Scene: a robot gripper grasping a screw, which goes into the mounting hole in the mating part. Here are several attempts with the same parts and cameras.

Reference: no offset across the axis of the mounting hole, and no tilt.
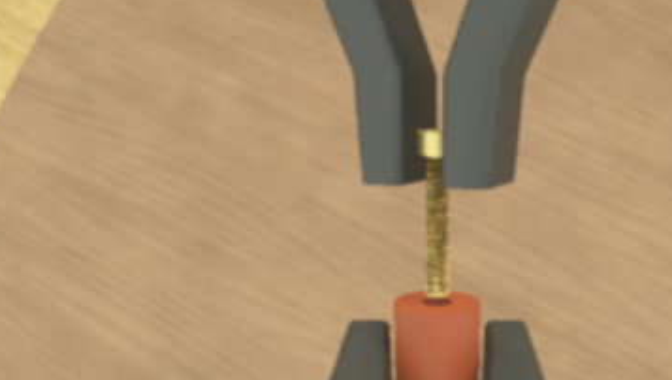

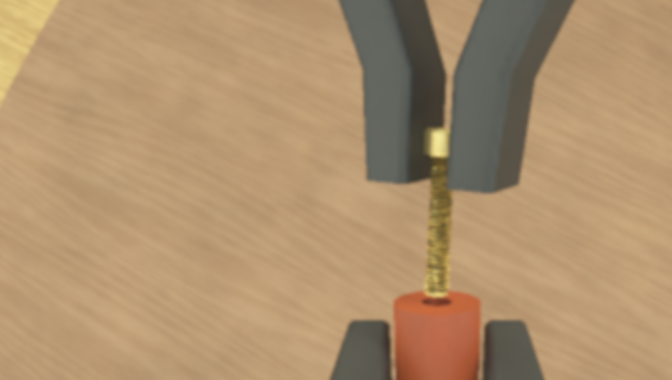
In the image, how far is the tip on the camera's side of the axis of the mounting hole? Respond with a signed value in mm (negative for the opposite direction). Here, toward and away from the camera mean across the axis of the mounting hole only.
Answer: 0.2

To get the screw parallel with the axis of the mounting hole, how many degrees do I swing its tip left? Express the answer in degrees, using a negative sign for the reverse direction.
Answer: -2.7
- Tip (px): (436, 293)
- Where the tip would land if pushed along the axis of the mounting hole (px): (436, 302)

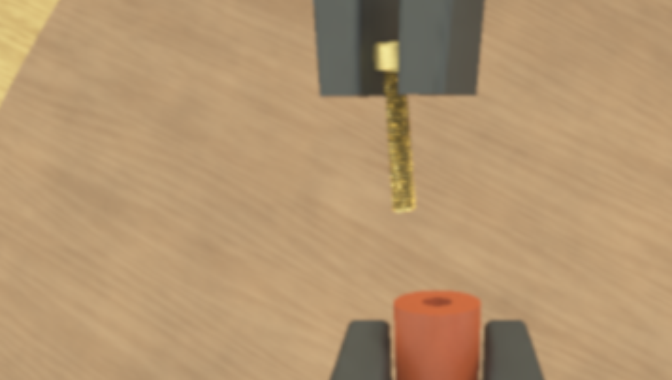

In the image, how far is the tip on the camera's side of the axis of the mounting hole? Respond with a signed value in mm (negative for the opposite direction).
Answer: -1.8

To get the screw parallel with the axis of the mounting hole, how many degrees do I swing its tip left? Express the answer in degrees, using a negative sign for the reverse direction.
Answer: 3.2
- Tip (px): (404, 208)
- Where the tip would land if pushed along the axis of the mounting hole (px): (404, 299)

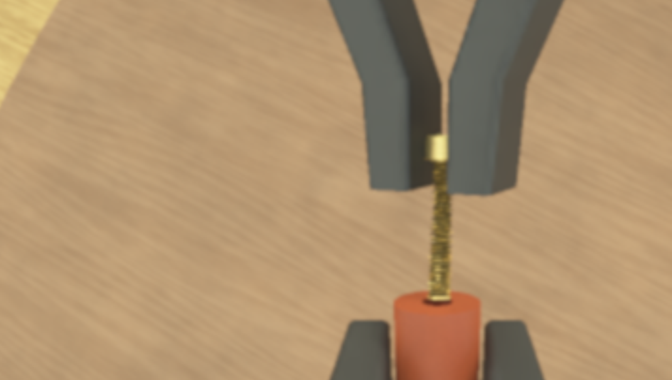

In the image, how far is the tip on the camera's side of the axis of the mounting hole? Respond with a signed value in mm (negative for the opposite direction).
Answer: -1.3

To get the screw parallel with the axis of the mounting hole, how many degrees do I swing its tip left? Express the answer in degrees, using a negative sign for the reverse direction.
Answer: -1.9
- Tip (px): (439, 298)
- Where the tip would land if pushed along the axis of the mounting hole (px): (439, 300)

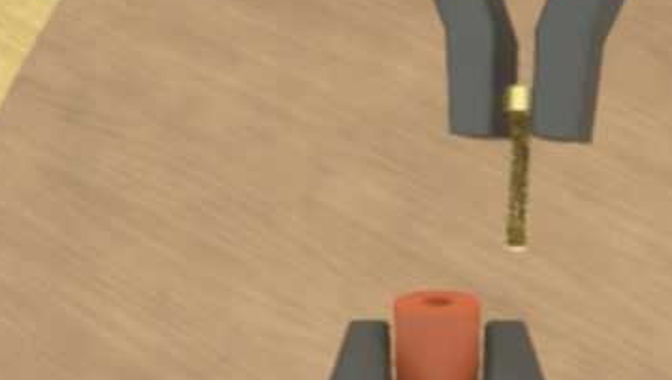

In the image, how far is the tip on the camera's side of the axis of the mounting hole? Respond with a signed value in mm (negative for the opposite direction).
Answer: -4.0

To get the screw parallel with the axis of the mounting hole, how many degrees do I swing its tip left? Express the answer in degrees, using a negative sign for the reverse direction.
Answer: -1.9
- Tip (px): (515, 248)
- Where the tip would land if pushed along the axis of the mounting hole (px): (514, 297)

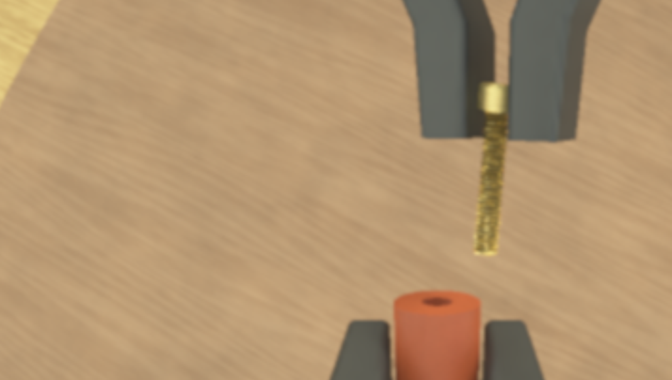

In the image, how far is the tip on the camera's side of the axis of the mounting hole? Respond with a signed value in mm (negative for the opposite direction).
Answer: 1.3

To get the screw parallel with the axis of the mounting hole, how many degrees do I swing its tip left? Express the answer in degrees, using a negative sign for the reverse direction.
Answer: -3.9
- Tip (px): (485, 252)
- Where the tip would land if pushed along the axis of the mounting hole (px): (484, 304)

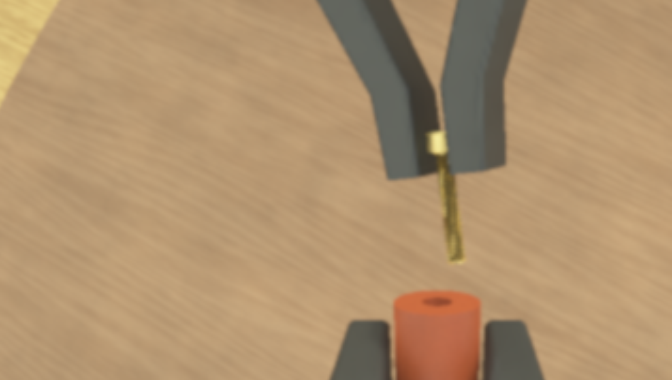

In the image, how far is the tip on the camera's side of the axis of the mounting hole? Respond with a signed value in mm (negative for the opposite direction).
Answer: -34.5

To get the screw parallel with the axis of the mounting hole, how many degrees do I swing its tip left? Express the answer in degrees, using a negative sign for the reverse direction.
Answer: 7.1
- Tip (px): (456, 261)
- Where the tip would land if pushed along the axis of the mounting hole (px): (456, 263)

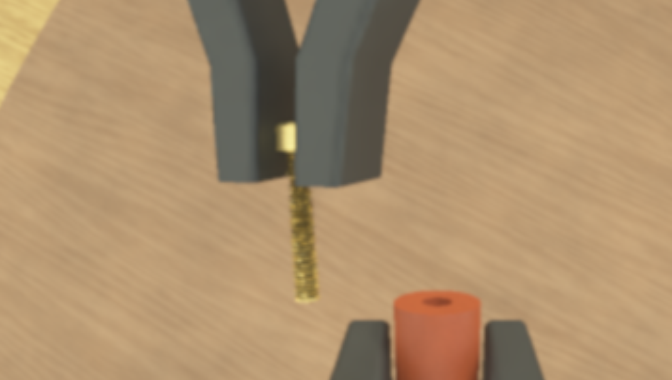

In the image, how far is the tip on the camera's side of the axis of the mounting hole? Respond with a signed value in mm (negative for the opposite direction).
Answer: 8.7

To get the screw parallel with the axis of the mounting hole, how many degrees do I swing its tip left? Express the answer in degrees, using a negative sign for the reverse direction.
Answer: 1.9
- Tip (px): (307, 299)
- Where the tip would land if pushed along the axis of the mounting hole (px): (308, 317)
